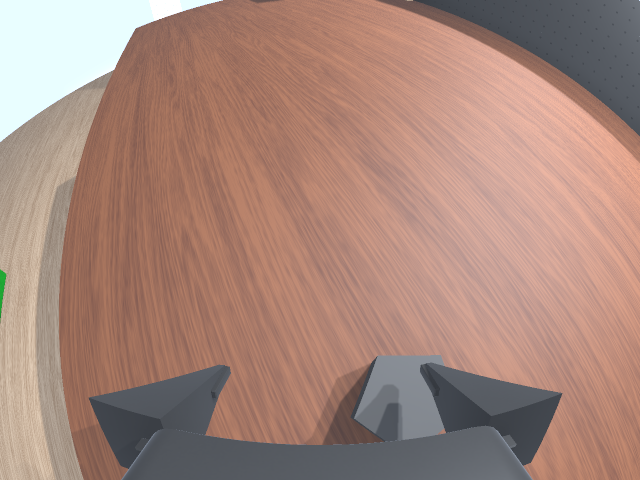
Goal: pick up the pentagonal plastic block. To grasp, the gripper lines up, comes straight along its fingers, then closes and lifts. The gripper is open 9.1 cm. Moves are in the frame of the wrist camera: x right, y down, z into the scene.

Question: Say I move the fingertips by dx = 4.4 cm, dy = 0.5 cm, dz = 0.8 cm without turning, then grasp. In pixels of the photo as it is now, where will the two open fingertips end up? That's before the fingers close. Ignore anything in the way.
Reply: (321, 374) and (486, 359)

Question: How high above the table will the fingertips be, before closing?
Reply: 2.9 cm

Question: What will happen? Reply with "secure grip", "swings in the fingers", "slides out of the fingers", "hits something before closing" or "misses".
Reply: misses

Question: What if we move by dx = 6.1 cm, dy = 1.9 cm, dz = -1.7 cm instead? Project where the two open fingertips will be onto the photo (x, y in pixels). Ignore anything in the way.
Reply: (360, 425) and (530, 394)

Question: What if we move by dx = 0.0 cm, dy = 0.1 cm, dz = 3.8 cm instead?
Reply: (248, 345) and (399, 344)

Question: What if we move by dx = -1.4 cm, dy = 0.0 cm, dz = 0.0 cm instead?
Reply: (205, 367) and (393, 370)
